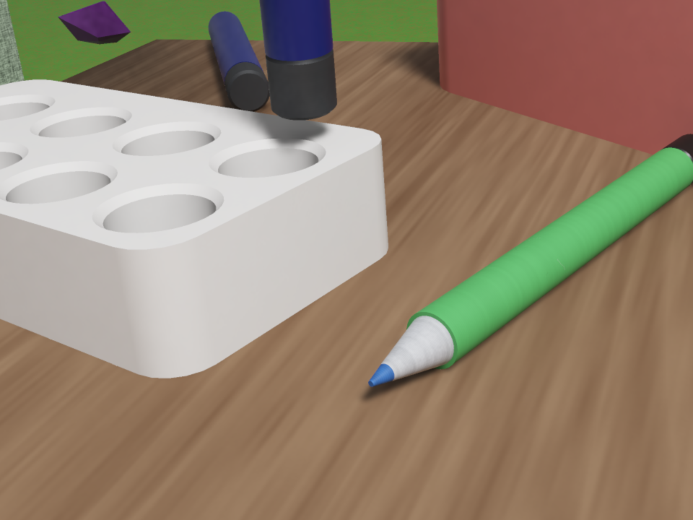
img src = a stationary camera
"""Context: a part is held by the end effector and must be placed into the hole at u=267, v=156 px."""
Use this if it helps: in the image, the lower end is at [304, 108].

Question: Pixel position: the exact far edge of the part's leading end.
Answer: [302, 98]
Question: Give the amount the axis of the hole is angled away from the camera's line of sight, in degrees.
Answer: 71.6
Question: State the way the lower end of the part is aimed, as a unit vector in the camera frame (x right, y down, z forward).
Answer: [0.06, 0.86, 0.51]
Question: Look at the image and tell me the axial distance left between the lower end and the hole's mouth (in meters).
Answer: 0.0077
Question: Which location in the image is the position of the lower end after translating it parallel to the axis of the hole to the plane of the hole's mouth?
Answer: [307, 139]
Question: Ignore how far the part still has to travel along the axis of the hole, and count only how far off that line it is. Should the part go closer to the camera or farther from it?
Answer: Closer
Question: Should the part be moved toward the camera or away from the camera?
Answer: toward the camera
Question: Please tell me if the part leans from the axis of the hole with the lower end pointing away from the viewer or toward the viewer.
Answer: Away
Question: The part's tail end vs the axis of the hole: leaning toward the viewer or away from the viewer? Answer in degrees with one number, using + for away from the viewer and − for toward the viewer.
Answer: -6.0
